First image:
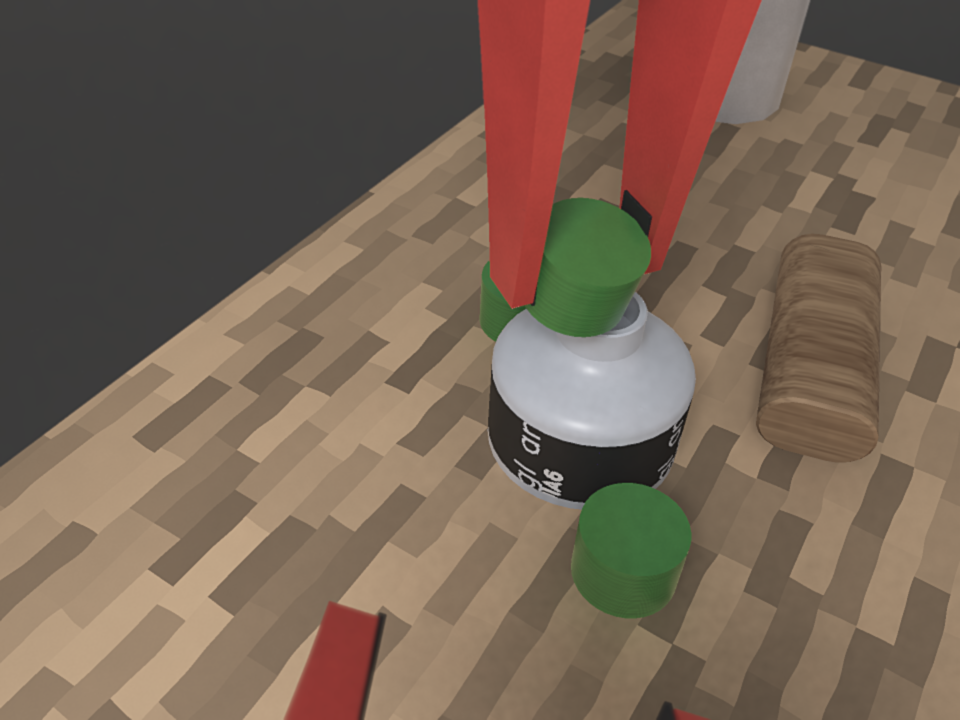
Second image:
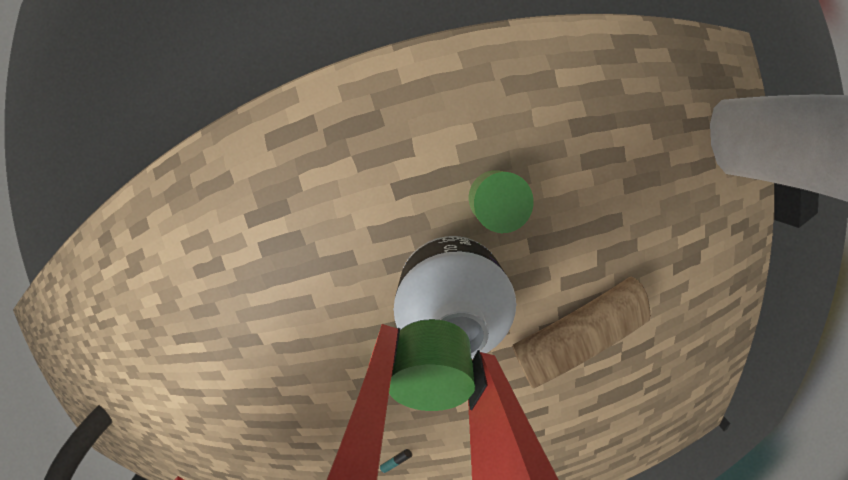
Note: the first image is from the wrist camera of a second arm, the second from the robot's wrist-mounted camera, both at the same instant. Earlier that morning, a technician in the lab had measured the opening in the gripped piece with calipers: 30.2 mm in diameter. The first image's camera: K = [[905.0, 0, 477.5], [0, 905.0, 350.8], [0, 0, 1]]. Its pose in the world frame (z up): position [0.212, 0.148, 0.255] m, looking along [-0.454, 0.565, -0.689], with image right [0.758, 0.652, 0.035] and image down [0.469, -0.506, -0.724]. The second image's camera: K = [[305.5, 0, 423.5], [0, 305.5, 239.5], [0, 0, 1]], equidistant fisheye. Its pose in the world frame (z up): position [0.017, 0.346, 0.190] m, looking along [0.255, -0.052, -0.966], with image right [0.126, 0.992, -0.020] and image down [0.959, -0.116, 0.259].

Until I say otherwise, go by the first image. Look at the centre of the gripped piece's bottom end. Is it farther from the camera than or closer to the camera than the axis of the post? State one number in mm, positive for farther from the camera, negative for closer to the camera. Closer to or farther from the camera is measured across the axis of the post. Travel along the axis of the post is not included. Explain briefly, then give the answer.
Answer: The first image: leading end at [571, 293], post at [603, 306]
The second image: leading end at [431, 345], post at [459, 337]
Let g be the gap along the axis, d the offset away from the first image's camera, and s the offset to the right in the first image
s ≈ -10.6 mm
In the first image it looks 2.5 mm out along the axis: 0.77 g + 0.64 d + 0.01 s = 2.5
In the second image it looks -13.1 mm across the axis (right is positive): 0.89 d + 0.45 s = -13.1
Solving: g = 11.2 mm, d = -9.4 mm
Answer: -9.4

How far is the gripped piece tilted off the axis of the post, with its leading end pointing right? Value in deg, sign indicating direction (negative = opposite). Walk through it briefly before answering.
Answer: Leading end at [571, 293]
20 mm back along its center line: [589, 250]
If it were straight, that would be at [579, 241]
The difference has a component of 12.2 px right
At about 3.39 px/mm, that's 12.2 / 3.39 = 3.6 mm
Its tail end leans asin(3.6 / 20) = 10° that way, so its leading end points left
Answer: -10

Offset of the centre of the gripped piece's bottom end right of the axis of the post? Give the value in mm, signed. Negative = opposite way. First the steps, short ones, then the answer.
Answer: Leading end at [571, 293], post at [603, 306]
Gap along the axis ≈ 11.2 mm
Pushed straight on, it lands at [568, 319]
Its miss has a component of 32.7 px left
Scale that way ≈ 3.1 px/mm
Offset = 32.7 / 3.1 = 10.5 mm
Answer: -10.5

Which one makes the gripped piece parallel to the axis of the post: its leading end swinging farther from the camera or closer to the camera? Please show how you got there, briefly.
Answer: If it were straight, the gripped piece would be seen about 51° from end-on
It's seen about 43° from end-on
Its tail end leans 51 - 43 = 8° closer to the camera, so its leading end points farther from the camera
Answer: closer
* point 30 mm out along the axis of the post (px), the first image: [616, 231]
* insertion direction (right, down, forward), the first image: [-0.04, 0.72, 0.69]
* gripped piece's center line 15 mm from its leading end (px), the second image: [431, 372]
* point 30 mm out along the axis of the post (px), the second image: [465, 376]
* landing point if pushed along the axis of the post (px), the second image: [431, 332]
